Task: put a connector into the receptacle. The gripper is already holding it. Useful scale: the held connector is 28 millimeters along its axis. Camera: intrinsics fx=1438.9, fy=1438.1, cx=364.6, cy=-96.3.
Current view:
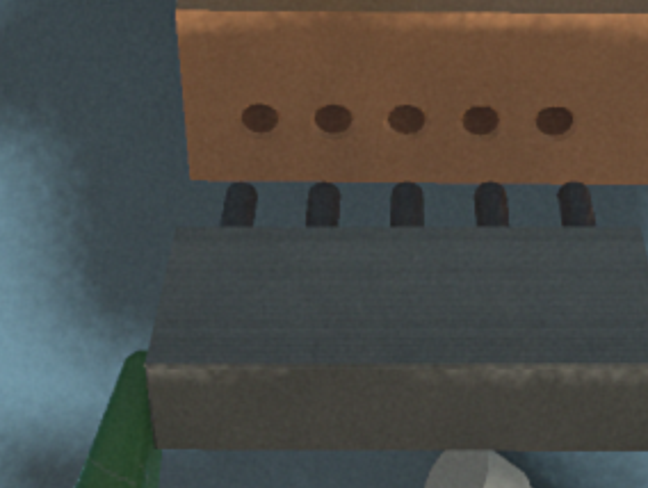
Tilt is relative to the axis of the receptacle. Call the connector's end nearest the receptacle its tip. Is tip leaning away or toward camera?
away
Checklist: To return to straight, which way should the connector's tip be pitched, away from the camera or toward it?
The tip should be pitched 6° toward the camera.
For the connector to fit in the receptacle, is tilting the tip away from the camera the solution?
No
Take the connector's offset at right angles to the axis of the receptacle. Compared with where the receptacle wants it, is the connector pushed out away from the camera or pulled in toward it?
Pulled in
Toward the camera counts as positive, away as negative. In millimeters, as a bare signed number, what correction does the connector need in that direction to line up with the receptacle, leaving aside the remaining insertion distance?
-5
